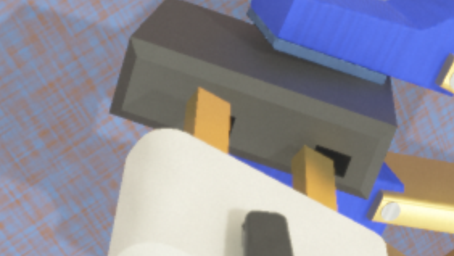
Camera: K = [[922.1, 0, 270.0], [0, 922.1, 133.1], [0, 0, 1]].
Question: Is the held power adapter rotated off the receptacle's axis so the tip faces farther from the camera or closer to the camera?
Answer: Closer

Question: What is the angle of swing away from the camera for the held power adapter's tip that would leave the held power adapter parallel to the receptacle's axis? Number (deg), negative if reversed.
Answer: 17

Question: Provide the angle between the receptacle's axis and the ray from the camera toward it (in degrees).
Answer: 21°

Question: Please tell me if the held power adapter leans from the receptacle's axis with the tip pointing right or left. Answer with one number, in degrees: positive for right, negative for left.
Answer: -9

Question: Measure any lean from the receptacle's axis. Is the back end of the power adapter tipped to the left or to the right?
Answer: right

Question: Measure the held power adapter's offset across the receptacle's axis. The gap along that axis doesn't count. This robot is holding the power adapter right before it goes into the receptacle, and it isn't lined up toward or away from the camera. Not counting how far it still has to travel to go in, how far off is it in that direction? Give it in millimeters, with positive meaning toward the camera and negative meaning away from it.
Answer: +3 mm

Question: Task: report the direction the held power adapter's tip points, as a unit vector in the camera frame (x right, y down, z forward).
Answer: [0.00, -0.62, 0.79]

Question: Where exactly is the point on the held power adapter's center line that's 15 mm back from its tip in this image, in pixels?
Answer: (261, 187)

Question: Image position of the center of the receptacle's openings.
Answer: (272, 142)

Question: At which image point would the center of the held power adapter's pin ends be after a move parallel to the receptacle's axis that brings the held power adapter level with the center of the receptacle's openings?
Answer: (263, 123)

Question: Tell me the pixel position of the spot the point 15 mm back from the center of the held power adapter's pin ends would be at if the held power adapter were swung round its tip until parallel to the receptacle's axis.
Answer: (253, 161)

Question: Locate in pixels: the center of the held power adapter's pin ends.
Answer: (261, 130)

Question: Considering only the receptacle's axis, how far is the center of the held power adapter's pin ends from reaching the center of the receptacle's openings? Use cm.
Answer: 0.4 cm

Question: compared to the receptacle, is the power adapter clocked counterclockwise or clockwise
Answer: clockwise

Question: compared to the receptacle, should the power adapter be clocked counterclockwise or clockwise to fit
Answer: counterclockwise
